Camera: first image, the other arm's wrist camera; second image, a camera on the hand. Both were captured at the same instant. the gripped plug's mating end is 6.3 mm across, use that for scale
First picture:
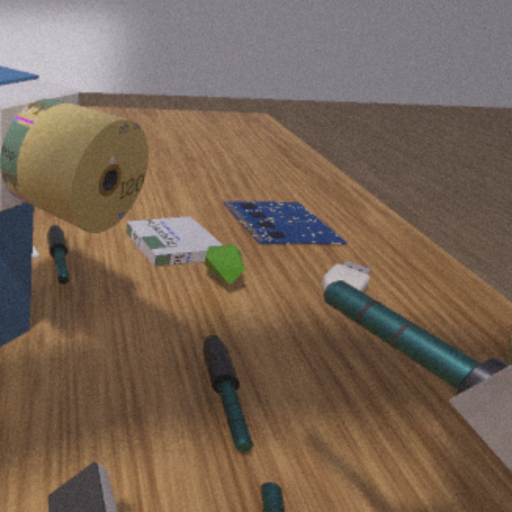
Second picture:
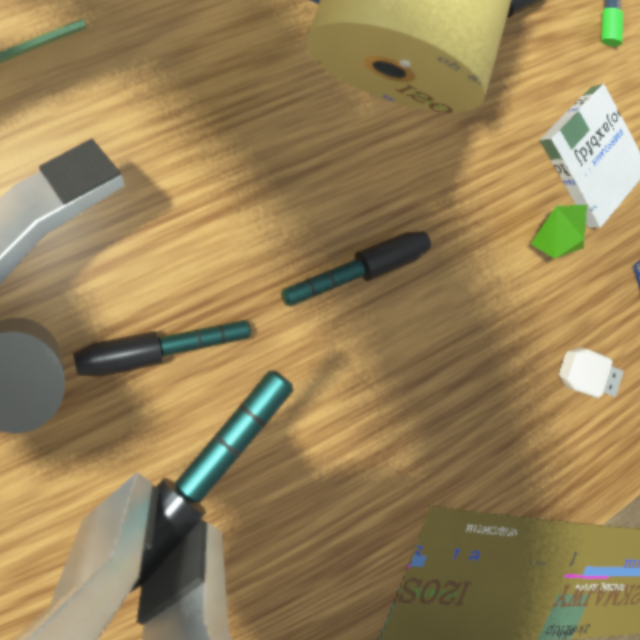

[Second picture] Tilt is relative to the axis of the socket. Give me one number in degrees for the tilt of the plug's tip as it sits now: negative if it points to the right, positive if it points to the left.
-19°

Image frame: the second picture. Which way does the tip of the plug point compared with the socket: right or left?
Right

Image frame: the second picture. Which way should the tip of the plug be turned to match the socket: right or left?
Left

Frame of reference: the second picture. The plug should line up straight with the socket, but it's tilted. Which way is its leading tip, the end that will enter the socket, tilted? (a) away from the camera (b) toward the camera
a

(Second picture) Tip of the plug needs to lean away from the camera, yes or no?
No

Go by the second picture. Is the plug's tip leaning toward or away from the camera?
It's leaning away from the camera.

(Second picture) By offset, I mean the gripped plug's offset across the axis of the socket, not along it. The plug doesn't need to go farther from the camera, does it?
No, it doesn't.

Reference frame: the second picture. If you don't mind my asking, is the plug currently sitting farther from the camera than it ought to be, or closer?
farther

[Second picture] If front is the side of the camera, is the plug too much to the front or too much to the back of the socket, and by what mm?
Too much to the back, 8.5 mm.
